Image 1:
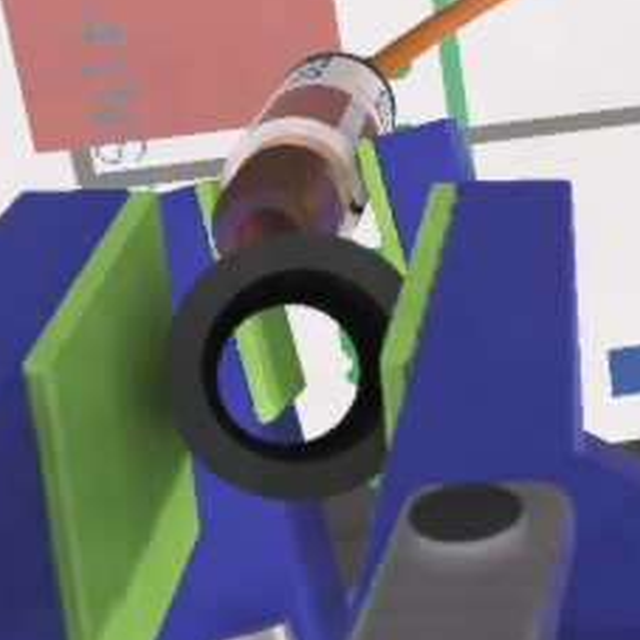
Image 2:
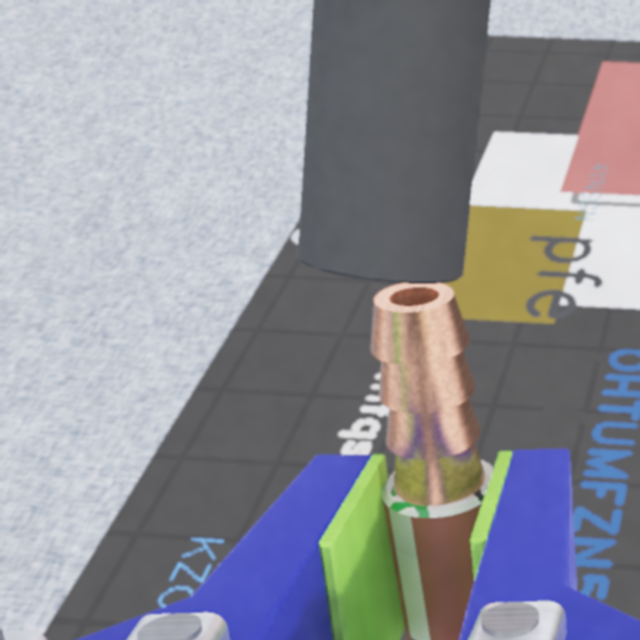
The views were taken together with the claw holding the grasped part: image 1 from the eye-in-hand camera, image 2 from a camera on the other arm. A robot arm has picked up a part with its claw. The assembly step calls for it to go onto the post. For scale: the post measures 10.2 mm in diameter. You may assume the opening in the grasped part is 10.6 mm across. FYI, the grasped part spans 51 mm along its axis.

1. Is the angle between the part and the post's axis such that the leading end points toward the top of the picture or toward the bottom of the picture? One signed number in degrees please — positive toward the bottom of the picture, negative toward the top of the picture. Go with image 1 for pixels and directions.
15
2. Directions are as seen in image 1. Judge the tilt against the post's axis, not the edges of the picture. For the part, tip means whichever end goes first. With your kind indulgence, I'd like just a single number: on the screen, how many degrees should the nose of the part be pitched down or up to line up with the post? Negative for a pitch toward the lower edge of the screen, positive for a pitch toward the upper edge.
+15°
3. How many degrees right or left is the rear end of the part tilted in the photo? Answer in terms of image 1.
6° right.
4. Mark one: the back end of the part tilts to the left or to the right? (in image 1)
right
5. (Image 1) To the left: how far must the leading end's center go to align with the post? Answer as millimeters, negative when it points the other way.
2.0
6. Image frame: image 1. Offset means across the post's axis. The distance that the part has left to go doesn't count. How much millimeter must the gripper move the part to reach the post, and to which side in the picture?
2.0 mm to the left
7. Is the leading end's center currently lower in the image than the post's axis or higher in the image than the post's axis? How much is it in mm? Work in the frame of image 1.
lower, 9.3 mm
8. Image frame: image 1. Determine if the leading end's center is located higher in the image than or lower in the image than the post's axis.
lower
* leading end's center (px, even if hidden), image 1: (288, 374)
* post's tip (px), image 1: (267, 239)
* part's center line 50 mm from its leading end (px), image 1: (301, 365)
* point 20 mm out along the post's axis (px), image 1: (238, 294)
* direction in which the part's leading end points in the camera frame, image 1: [-0.24, 0.13, 0.96]
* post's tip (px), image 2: (414, 296)
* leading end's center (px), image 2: (382, 267)
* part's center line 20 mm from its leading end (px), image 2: (400, 43)
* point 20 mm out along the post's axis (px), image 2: (386, 101)
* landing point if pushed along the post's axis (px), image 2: (392, 335)
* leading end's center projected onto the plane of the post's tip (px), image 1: (297, 351)
